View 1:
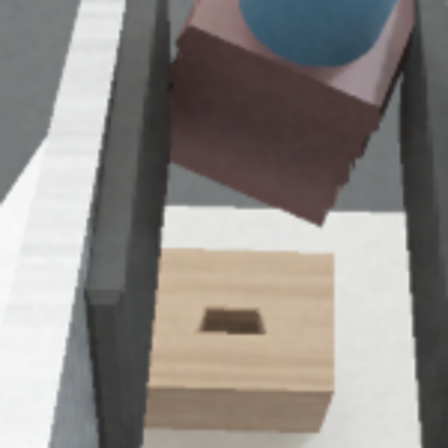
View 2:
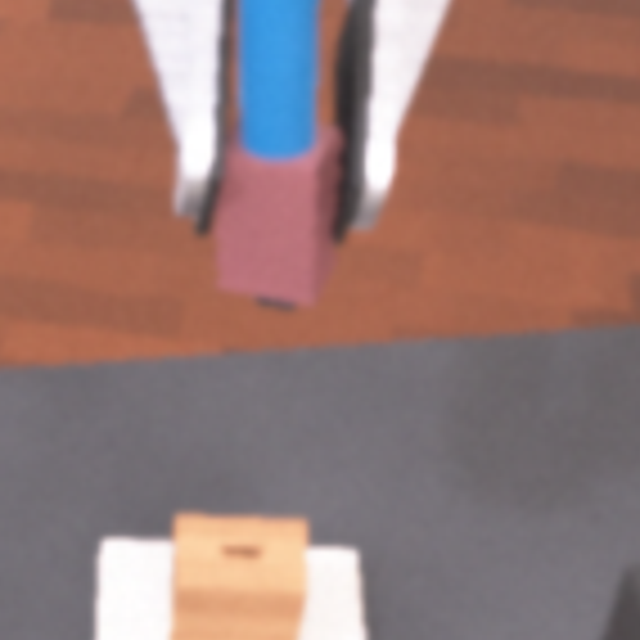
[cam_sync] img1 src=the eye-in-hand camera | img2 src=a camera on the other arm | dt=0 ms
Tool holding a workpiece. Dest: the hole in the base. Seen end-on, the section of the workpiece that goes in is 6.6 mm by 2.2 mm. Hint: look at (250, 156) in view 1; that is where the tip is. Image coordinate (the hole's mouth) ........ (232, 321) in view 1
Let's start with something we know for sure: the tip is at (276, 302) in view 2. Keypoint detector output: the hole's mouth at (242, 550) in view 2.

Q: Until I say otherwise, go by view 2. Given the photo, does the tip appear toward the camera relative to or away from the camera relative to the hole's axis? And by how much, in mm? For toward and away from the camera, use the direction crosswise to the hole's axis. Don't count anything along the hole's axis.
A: away, 1.3 mm
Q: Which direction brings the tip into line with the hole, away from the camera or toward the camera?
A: toward
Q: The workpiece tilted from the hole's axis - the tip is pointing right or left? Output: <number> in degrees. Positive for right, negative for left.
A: 6
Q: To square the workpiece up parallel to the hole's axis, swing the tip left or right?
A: left
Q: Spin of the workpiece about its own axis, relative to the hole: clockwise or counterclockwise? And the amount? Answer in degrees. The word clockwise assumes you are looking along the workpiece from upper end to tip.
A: clockwise, 21 degrees
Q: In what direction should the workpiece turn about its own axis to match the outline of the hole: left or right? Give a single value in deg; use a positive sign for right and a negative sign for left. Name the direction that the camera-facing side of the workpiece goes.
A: 21
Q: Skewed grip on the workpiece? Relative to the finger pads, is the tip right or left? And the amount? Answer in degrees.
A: right, 9 degrees
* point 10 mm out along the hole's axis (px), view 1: (234, 293)
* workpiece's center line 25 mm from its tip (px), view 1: (308, 11)
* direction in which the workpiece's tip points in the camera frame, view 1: [-0.15, 0.45, 0.88]
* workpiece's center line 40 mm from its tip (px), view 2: (278, 36)
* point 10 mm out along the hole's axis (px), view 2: (248, 508)
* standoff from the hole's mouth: 49.8 mm
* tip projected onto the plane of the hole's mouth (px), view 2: (241, 544)
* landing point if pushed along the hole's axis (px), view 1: (232, 333)
